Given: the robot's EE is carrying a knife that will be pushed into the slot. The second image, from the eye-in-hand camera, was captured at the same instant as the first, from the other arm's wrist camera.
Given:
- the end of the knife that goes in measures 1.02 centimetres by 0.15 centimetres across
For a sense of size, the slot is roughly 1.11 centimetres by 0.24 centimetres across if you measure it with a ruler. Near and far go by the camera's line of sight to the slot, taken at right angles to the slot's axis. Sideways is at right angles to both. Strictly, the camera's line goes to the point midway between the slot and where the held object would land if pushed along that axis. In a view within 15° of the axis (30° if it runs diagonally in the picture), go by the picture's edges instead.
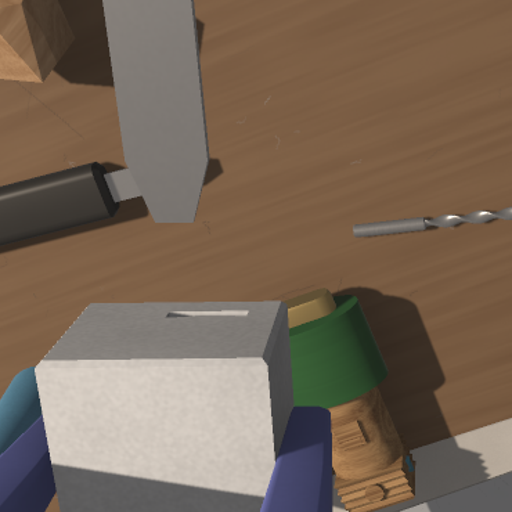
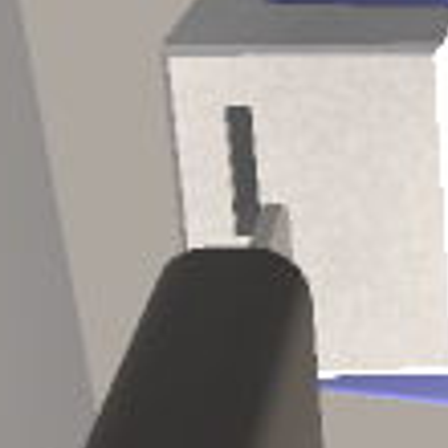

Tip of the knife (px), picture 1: (174, 221)
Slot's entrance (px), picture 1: (207, 313)
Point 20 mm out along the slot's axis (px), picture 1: (192, 169)
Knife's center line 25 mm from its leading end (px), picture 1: (150, 14)
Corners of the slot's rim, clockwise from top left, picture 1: (169, 311), (248, 310), (246, 316), (165, 317)
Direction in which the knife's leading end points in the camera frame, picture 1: [0.00, 0.88, 0.47]
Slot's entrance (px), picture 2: (242, 170)
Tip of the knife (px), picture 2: (286, 240)
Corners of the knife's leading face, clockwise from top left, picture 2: (279, 210), (289, 210), (293, 269), (284, 269)
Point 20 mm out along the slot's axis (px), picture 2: (203, 238)
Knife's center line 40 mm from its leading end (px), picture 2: (234, 402)
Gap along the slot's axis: 0.015 m
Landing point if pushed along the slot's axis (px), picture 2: (311, 191)
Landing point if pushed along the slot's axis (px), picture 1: (186, 328)

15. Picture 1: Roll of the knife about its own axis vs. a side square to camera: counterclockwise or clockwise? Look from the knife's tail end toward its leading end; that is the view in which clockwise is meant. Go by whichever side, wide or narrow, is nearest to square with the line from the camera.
Clockwise

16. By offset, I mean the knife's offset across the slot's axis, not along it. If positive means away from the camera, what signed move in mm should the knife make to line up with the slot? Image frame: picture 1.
+5 mm

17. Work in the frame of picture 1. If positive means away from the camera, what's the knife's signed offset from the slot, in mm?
-5 mm

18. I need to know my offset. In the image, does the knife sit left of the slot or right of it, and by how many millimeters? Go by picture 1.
Left of it, 3 mm

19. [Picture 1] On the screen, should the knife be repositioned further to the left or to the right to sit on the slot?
It should be repositioned further to the right.

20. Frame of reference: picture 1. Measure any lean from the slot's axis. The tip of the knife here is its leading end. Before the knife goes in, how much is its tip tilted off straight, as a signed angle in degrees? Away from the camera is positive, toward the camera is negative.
+3°

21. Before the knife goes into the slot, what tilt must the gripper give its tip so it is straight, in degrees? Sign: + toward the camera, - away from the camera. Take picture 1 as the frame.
+3°
